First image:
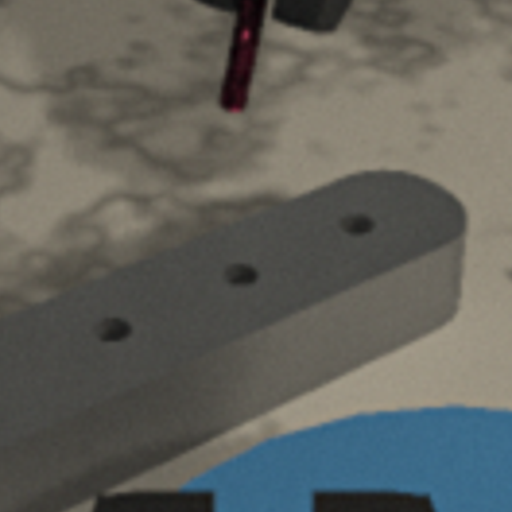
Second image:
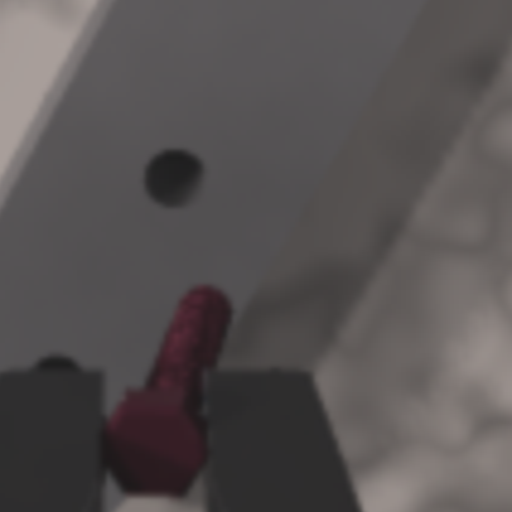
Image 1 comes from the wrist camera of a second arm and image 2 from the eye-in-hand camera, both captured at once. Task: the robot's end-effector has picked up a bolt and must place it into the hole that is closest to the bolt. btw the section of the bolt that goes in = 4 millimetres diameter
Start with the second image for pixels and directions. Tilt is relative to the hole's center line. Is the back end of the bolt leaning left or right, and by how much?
Left, 10°
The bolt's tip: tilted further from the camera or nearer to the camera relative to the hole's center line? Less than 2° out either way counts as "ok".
ok
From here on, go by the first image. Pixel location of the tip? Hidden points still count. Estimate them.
(232, 105)
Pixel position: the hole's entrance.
(239, 274)
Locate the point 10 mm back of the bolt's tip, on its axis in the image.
(244, 45)
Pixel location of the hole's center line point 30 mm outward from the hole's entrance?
(243, 95)
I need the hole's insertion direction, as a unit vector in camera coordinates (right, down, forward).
[-0.03, 0.88, 0.48]
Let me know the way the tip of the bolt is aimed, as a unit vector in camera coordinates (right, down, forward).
[-0.17, 0.82, 0.54]
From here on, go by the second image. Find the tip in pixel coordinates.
(206, 309)
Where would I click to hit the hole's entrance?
(175, 178)
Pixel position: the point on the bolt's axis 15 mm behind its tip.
(172, 398)
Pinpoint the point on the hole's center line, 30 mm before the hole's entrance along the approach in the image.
(179, 316)
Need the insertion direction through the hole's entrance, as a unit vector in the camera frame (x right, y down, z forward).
[0.00, -0.20, 0.98]
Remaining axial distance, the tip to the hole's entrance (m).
0.028 m
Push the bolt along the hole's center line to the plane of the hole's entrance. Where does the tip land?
(196, 183)
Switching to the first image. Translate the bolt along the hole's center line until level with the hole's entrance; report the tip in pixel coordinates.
(229, 269)
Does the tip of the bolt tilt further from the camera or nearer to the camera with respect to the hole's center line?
Further
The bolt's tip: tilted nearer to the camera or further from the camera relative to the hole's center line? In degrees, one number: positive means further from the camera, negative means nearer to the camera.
5
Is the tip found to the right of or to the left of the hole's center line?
Left
